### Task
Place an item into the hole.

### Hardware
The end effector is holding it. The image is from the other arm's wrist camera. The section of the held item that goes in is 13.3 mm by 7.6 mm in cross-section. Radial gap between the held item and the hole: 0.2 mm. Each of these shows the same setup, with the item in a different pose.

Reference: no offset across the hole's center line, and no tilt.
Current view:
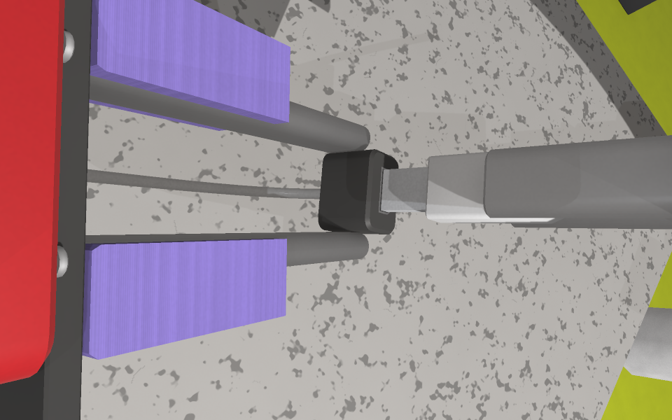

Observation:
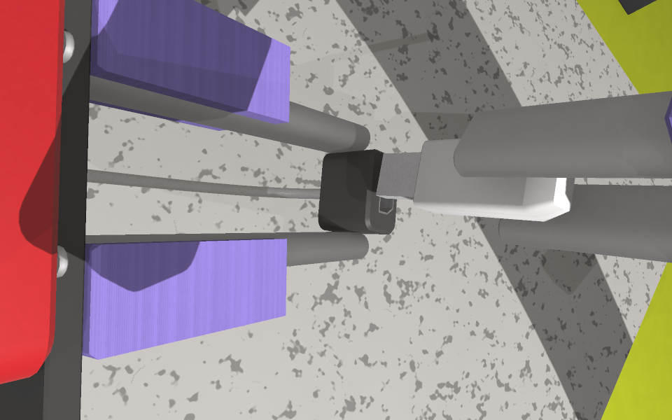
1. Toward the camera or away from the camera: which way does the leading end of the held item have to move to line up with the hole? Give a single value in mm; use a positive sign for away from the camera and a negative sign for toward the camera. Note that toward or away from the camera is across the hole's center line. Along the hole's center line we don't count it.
6.2

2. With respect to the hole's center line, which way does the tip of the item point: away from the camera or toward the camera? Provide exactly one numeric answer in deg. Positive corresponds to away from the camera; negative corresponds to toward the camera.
13

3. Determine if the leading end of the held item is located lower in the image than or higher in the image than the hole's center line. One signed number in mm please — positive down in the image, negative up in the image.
-4.7
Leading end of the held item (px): (387, 177)

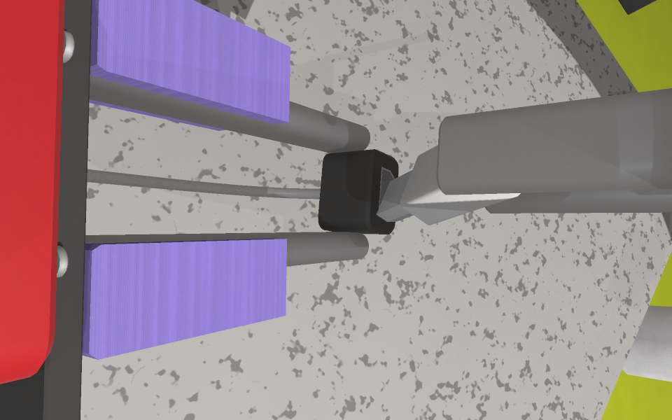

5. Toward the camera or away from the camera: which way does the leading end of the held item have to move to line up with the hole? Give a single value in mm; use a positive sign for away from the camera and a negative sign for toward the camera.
0.9

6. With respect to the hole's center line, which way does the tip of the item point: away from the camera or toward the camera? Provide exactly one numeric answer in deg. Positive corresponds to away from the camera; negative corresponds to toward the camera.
24

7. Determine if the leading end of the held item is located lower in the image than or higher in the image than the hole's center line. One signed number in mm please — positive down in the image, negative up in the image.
4.0
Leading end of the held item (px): (391, 203)
